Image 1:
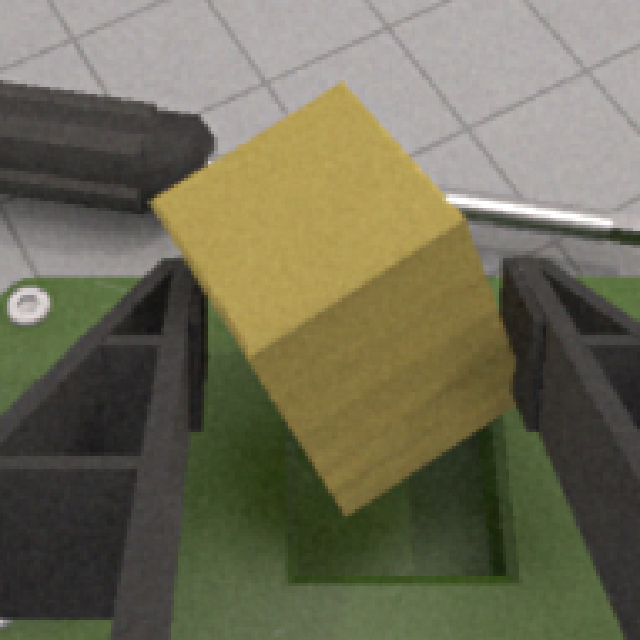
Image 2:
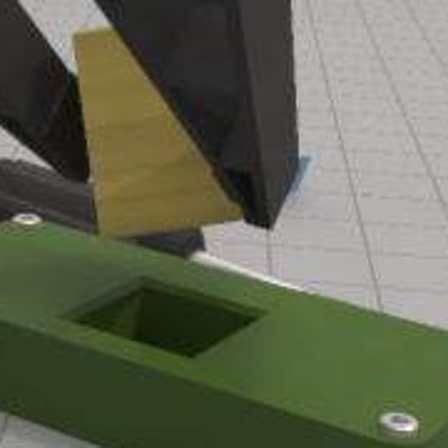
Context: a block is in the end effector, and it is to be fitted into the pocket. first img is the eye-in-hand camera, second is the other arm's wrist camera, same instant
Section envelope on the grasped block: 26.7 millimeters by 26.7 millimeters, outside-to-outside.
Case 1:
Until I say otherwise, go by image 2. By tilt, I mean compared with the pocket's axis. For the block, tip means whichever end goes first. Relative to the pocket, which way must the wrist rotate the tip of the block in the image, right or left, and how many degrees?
Left, 12 degrees

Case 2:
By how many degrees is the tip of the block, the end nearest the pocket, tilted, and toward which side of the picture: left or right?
12° to the right

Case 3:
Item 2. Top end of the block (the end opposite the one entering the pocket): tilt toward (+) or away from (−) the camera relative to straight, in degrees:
-17°

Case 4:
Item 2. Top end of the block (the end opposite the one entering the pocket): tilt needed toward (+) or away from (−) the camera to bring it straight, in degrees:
17°

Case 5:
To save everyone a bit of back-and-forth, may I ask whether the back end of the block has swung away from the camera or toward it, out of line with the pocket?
Away

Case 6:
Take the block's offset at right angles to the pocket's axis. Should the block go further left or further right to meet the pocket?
left

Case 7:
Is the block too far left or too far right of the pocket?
right

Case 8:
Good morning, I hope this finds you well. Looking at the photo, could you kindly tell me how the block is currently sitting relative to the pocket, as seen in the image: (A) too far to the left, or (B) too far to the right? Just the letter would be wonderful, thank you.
B

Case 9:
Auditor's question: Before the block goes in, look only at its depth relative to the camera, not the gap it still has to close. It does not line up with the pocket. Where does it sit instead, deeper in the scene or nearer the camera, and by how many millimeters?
Deeper in the scene, 7 mm

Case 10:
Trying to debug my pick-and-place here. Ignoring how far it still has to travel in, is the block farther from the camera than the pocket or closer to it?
Farther

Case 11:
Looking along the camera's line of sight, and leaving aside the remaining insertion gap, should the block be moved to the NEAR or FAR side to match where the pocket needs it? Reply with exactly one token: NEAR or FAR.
NEAR
